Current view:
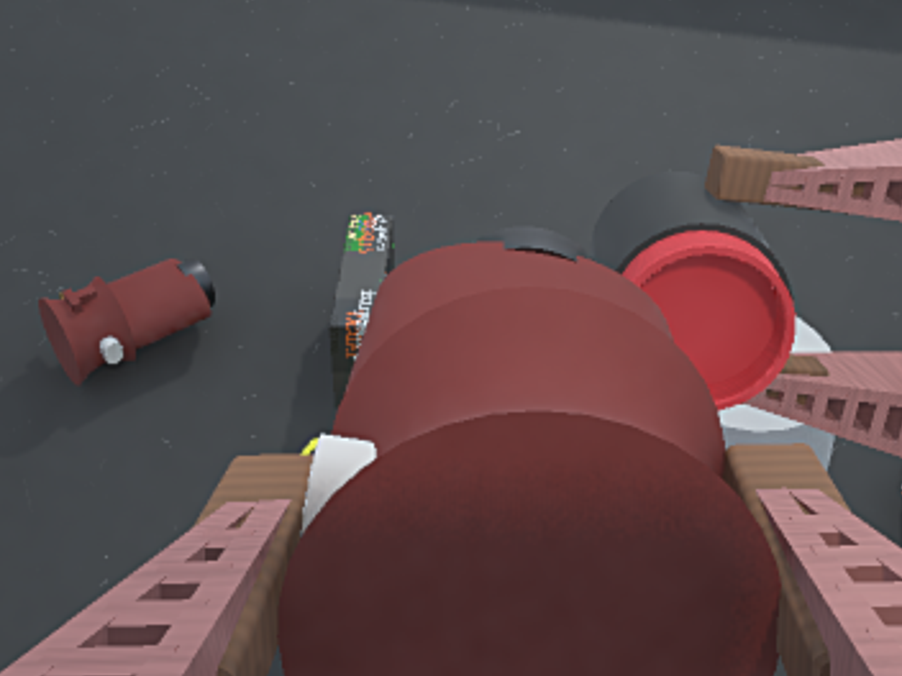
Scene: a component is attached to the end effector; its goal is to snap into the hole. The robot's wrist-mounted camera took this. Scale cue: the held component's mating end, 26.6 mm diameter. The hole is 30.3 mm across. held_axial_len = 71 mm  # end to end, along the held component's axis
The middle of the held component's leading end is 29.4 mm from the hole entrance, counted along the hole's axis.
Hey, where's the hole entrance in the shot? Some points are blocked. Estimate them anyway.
x=704, y=331
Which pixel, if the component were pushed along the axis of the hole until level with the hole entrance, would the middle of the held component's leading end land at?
x=522, y=238
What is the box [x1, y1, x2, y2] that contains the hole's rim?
[624, 256, 785, 403]
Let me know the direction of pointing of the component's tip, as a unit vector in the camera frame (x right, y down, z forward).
[-0.04, -0.30, 0.95]
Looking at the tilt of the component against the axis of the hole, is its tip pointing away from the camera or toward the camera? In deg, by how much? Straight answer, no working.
0 deg
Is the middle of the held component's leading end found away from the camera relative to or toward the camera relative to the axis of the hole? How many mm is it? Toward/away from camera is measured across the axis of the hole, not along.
Toward, 26.0 mm
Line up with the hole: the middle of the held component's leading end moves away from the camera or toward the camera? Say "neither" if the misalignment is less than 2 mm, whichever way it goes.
Away
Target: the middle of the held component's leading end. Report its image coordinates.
x=523, y=305
